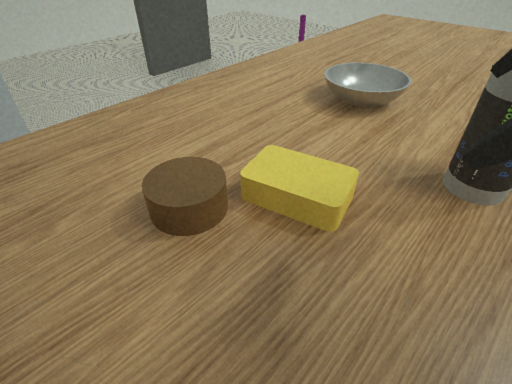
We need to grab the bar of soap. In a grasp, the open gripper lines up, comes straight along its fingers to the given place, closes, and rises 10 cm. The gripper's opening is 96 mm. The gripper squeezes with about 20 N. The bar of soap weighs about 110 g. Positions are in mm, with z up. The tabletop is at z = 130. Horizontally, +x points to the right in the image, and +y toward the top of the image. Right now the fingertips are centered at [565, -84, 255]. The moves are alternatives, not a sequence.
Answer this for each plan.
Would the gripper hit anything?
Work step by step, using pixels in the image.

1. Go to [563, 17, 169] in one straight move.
Path of the gripper's tip: [483, 106] to [370, 151]
Height above the table: 125 mm to 39 mm
After 114 mm, the body of the gripper hits the bottle at [505, 75].
Answer: Yes

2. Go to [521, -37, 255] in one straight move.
Path of the gripper's tip: [483, 106] to [357, 70]
Height above the table: 125 mm to 125 mm
Nothing is in the way.
Answer: No

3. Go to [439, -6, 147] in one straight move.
Path of the gripper's tip: [483, 106] to [224, 188]
Height above the table: 125 mm to 17 mm
After 166 mm, a finger hits the bar of soap at [272, 158].
Answer: Yes
